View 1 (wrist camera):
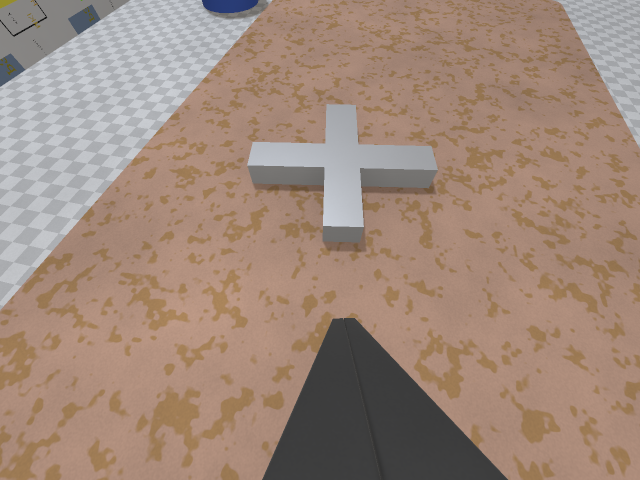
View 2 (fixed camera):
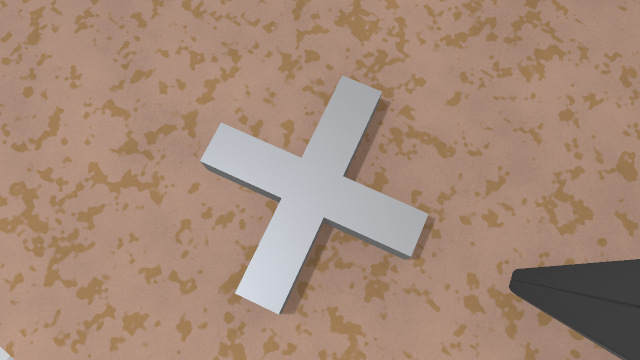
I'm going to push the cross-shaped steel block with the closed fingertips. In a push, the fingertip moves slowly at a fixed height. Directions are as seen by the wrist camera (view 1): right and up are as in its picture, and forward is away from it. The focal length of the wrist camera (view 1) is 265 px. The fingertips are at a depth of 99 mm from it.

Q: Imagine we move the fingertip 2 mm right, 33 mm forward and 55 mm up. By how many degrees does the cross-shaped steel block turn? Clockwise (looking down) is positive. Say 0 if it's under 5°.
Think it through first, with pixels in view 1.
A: The push goes from [343, 324] to [341, 192].
In view 1, it goes mostly up.
The center of mass is at [341, 165].
The push's line passes through the center of mass.
Pushing up, through the center of mass, slides it with almost no turn.
Answer: 0
